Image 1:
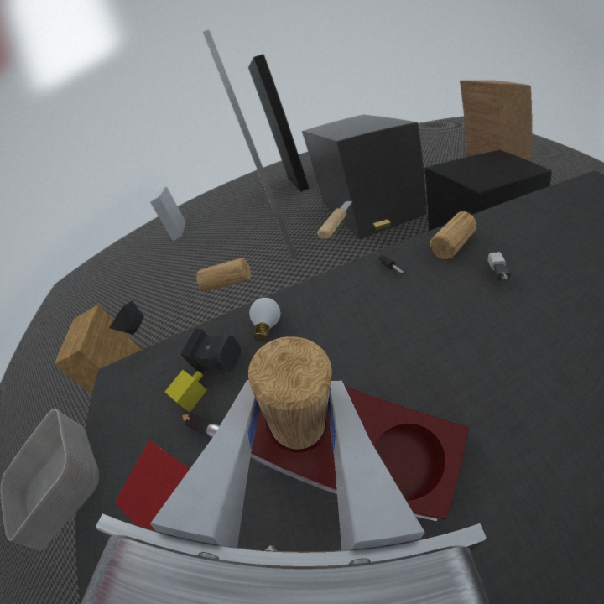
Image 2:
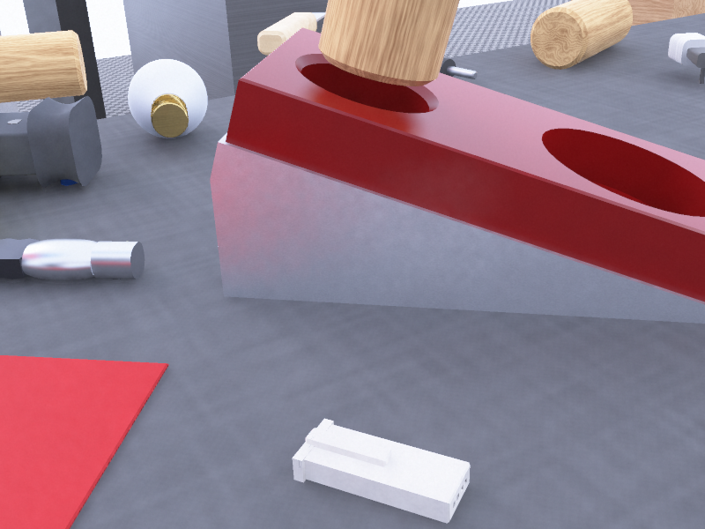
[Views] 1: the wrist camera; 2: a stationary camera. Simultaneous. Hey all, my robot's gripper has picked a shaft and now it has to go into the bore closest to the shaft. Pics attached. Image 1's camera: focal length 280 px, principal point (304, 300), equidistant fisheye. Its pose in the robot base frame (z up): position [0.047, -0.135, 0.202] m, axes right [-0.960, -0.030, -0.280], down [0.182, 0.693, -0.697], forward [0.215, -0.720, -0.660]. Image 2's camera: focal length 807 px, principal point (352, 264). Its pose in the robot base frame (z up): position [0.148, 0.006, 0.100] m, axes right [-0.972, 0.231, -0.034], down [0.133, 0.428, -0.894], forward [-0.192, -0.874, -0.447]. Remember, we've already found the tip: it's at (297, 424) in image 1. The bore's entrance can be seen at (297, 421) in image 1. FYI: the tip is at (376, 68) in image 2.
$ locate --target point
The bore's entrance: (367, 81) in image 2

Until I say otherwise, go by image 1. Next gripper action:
Tilt the shaft's tail end 4° toward the bottom of the picture, pivoting on its tip. Move the shaft 3 mm toward the top of the picture. Then guide it straight in.
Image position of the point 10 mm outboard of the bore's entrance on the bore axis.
(297, 417)
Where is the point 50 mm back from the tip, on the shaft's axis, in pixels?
(292, 389)
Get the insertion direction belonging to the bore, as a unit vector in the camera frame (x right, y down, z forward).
[0.00, 0.63, 0.78]
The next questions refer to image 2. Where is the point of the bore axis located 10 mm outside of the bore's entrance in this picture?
(378, 44)
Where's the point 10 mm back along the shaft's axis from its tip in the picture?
(386, 29)
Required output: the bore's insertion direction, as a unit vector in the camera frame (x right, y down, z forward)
[-0.27, 0.84, 0.48]
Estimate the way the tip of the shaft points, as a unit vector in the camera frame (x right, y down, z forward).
[-0.23, 0.87, 0.43]
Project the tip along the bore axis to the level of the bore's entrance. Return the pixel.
(371, 86)
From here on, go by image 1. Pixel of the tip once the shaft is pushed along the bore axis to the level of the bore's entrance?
(297, 426)
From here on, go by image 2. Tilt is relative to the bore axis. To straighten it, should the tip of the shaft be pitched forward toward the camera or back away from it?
The tip should be pitched back away from the camera.
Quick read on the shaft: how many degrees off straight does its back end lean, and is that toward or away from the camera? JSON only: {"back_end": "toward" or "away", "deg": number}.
{"back_end": "away", "deg": 3}
